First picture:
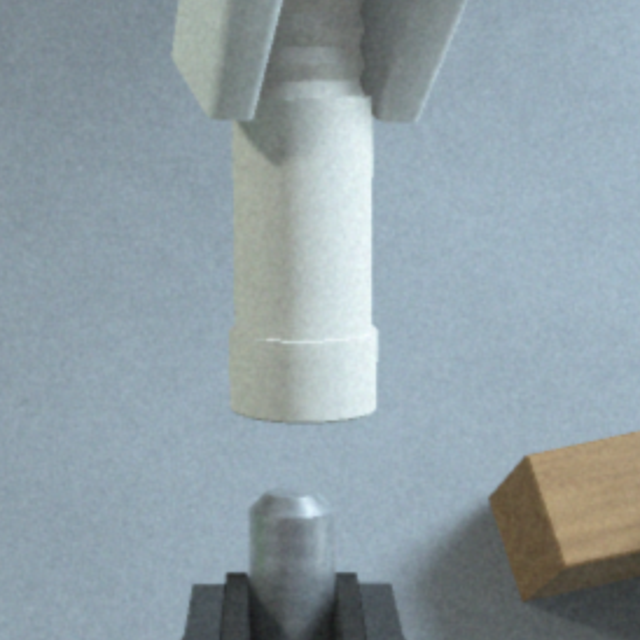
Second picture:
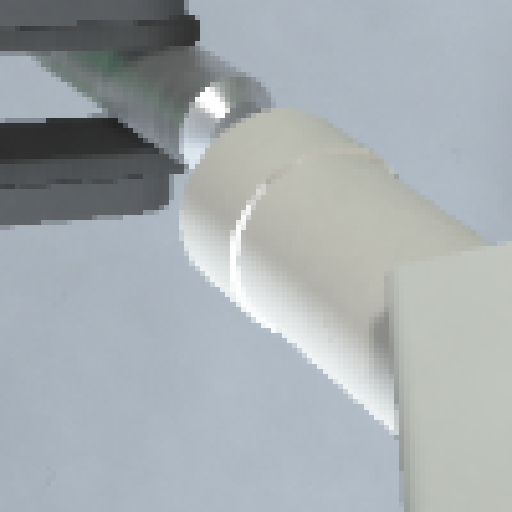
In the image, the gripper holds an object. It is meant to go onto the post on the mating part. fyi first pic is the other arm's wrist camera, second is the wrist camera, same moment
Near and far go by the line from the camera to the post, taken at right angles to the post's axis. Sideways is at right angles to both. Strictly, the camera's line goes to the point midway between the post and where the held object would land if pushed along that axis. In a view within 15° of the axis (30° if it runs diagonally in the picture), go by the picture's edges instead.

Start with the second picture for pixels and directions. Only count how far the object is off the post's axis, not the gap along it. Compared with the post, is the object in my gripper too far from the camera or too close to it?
It's too close to the camera.

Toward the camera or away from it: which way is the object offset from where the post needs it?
Toward

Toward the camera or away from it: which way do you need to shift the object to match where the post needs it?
Away

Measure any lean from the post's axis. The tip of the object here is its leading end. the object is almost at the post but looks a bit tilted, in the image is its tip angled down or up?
its tip is angled up.

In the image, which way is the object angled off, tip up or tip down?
Tip up

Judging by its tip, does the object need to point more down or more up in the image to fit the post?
down

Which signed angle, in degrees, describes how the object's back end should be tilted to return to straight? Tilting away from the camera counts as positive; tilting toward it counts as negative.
+4°

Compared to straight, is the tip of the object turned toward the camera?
No

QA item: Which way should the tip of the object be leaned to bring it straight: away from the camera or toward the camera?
The tip should be leaned 4° toward the camera.

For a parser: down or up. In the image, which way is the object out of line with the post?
down

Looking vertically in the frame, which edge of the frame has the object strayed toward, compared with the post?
The bottom edge
